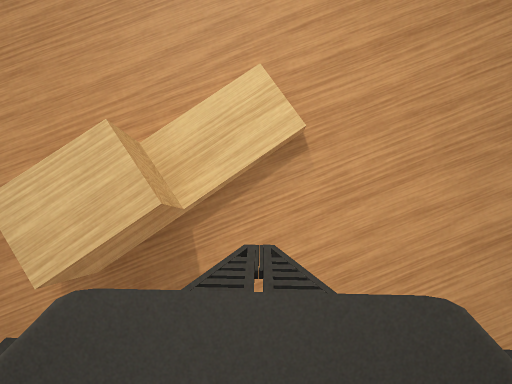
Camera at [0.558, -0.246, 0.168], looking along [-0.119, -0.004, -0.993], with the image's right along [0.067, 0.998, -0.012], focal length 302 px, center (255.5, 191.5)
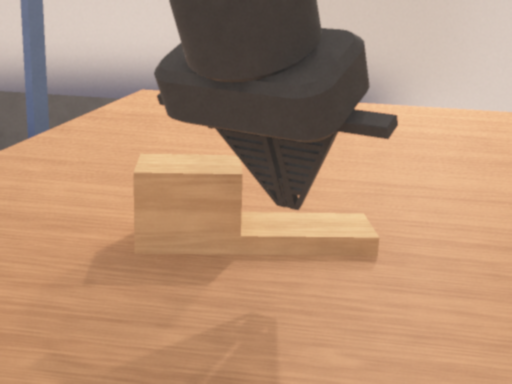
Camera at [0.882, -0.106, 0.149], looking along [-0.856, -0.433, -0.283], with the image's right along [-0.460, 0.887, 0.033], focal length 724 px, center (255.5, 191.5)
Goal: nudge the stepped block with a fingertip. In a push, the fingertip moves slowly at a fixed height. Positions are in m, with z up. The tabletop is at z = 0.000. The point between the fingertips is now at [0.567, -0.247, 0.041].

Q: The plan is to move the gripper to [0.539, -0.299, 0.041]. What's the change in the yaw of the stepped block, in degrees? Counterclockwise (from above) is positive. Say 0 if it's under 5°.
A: 0

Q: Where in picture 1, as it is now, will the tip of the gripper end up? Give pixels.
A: [131, 190]

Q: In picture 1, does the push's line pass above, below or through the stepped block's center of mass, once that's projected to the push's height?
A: Through it
